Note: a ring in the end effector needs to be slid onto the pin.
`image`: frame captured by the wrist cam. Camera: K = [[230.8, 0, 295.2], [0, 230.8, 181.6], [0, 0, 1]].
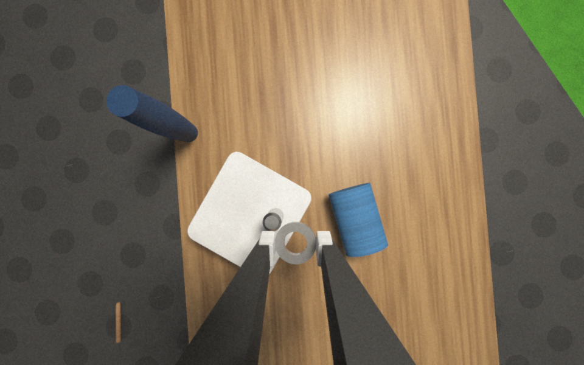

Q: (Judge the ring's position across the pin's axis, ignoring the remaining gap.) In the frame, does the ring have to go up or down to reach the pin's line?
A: It has to go up in the frame.
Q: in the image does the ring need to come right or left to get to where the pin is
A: left
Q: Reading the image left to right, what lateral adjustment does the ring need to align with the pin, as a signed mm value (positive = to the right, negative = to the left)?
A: -18.0 mm
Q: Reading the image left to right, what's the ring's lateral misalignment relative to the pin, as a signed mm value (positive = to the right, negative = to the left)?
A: +18.0 mm
